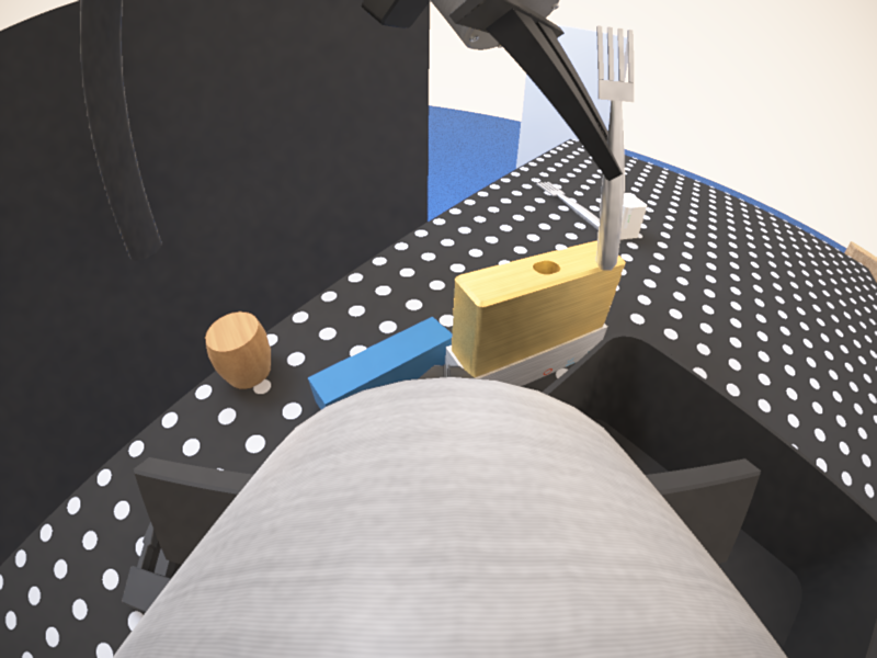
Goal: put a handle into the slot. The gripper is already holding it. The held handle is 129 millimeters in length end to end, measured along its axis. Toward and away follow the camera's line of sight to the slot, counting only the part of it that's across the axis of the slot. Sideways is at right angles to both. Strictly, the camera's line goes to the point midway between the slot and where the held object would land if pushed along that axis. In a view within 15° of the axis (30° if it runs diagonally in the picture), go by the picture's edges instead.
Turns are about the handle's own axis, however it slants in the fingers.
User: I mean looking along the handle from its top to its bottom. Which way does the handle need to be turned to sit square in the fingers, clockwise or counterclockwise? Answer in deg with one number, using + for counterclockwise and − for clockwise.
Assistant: -28
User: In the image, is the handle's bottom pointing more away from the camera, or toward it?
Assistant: Away
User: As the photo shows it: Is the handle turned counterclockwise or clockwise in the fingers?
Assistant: Counterclockwise
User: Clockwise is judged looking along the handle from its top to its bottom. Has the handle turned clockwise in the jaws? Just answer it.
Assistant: No
